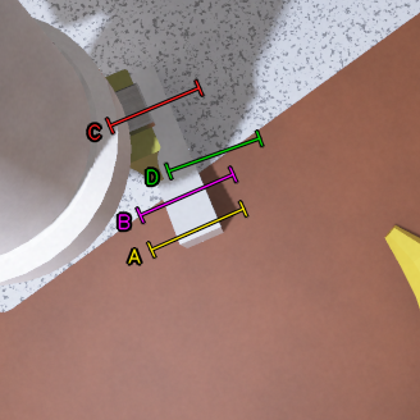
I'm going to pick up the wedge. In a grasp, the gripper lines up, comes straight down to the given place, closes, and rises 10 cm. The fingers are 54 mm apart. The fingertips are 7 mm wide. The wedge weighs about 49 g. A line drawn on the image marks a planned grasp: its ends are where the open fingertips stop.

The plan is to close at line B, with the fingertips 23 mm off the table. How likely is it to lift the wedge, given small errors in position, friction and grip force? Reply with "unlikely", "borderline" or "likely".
likely
